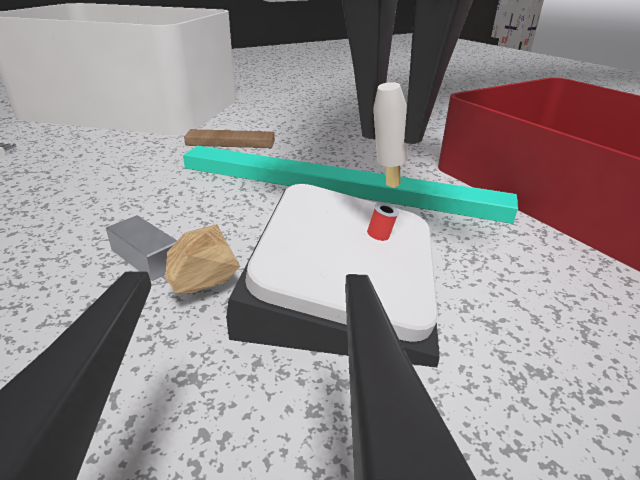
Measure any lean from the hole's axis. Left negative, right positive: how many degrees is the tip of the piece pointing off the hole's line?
18.4°
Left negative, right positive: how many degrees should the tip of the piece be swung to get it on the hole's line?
-18.4°
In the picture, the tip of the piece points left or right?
right
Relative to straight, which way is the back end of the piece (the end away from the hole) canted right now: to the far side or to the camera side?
Camera side
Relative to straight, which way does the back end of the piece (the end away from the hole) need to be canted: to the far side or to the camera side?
Far side
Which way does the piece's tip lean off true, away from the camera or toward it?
Away
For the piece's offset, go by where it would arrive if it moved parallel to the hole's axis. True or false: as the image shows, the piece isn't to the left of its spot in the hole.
False
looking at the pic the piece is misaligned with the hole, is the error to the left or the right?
to the left
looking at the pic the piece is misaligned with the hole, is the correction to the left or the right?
to the right
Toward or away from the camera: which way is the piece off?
Toward the camera
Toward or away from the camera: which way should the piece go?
Away from the camera
